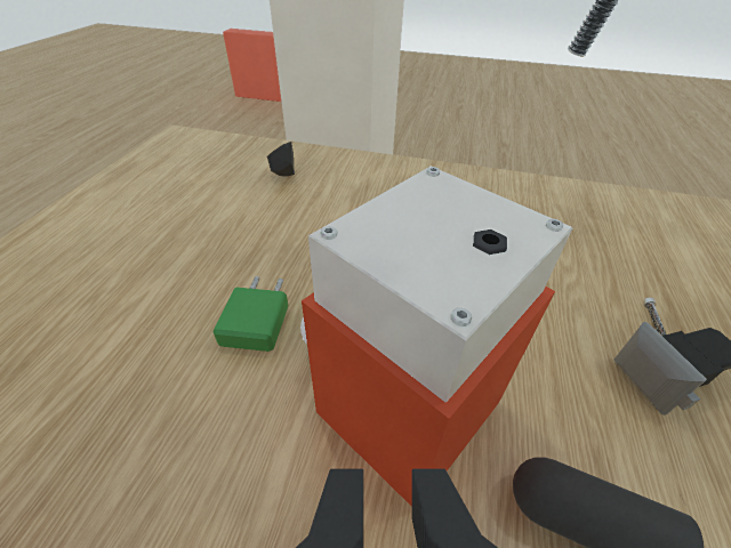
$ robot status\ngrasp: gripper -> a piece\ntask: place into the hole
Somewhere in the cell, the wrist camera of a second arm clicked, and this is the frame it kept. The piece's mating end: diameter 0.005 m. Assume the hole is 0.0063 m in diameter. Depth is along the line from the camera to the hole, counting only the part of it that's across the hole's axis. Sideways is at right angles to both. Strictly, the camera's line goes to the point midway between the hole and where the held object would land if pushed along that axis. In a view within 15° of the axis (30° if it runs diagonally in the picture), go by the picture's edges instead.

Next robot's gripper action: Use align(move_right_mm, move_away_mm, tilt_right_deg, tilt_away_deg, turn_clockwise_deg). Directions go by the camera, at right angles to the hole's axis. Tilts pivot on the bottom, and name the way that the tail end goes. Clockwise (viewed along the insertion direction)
align(-6.5, 1.4, -13, 4, 0)
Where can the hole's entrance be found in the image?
x=490, y=239
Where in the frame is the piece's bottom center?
x=576, y=52
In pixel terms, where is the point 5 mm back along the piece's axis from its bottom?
x=589, y=30
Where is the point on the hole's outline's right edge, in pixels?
x=499, y=241
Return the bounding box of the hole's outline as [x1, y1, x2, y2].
[482, 233, 499, 244]
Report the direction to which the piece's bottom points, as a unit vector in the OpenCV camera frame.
[-0.20, 0.60, 0.77]
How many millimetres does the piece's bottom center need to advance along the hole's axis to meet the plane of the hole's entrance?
61.9 mm
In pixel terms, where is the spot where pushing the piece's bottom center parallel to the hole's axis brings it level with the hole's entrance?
x=508, y=246
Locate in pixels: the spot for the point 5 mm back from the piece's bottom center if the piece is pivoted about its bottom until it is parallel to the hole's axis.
x=584, y=29
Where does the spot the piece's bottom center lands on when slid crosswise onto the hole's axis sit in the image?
x=549, y=47
